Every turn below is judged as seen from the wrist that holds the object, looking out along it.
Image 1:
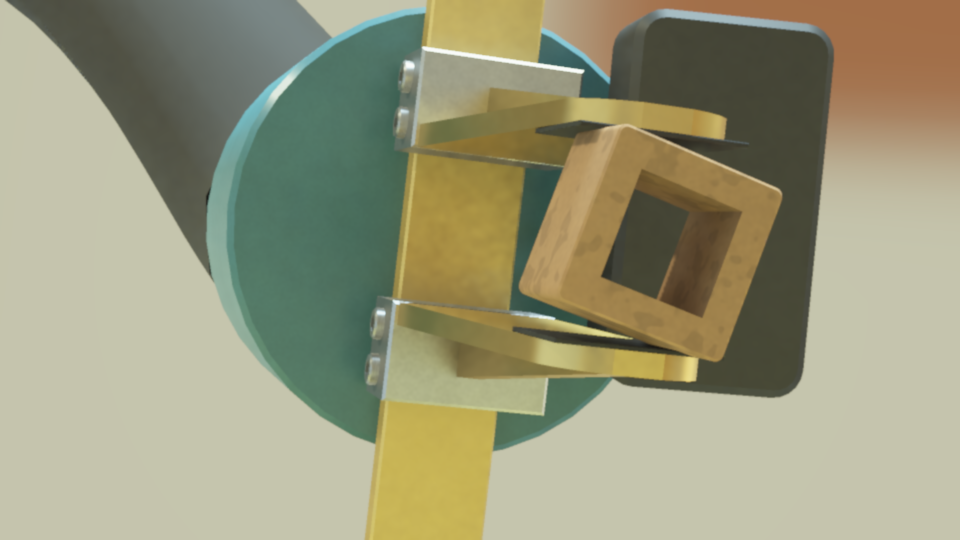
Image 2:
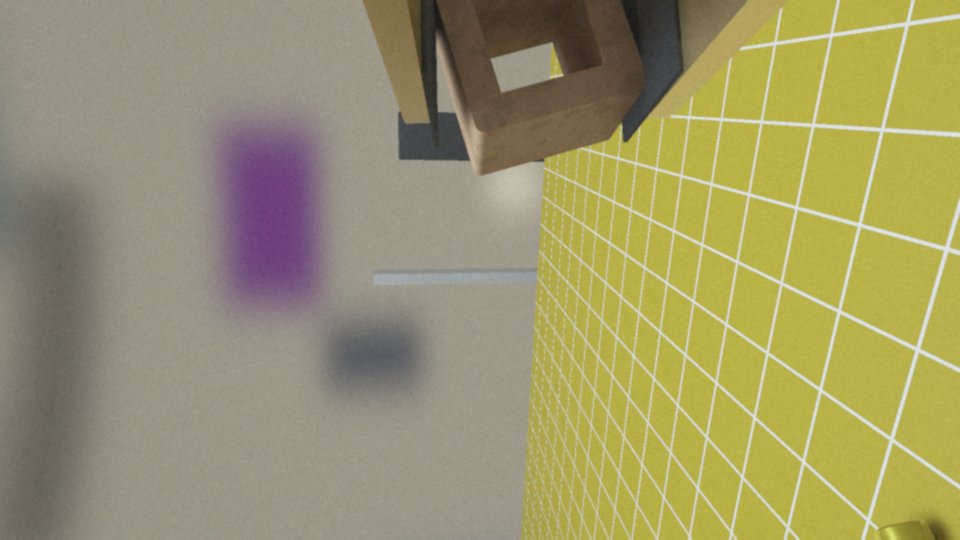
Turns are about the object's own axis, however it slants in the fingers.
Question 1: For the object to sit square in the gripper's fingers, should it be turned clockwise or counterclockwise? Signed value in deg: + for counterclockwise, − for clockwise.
-15
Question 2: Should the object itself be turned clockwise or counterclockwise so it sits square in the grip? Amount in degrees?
Clockwise, 15°
